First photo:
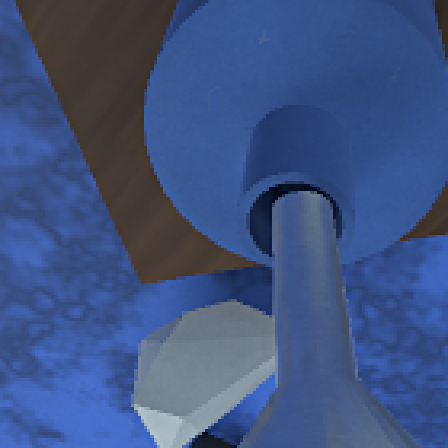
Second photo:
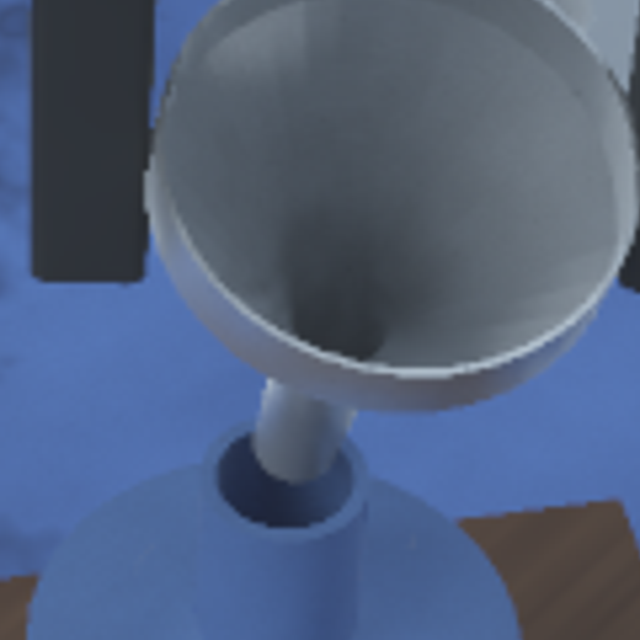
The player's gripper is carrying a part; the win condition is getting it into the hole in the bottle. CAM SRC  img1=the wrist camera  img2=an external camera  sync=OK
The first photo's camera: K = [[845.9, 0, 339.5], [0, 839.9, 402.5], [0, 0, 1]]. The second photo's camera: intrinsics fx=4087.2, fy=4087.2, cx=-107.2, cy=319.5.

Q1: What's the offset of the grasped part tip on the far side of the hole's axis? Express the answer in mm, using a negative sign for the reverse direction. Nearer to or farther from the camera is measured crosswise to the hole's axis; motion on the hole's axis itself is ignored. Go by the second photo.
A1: 4.2

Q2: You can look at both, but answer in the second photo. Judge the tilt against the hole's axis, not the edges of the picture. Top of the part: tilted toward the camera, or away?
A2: Toward

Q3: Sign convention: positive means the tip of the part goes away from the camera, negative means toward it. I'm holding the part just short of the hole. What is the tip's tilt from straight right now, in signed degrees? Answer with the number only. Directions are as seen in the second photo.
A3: 18

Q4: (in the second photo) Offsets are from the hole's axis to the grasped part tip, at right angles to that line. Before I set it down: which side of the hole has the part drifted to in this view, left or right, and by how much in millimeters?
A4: Right, 1.0 millimeters

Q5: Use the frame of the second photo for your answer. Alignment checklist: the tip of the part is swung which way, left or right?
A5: left
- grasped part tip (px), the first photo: [301, 211]
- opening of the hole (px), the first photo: [295, 224]
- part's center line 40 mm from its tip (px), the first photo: [320, 406]
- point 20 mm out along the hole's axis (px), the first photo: [291, 289]
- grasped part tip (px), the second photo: [295, 443]
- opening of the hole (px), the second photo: [284, 477]
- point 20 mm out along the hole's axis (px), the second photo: [292, 370]
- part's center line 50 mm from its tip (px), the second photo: [357, 271]
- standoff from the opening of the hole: 1.9 mm
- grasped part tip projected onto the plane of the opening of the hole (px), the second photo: [294, 453]
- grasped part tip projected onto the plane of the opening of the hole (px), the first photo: [302, 205]

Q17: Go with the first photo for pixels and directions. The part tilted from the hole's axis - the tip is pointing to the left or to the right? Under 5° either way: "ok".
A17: left

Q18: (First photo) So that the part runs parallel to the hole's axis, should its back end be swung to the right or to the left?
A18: left
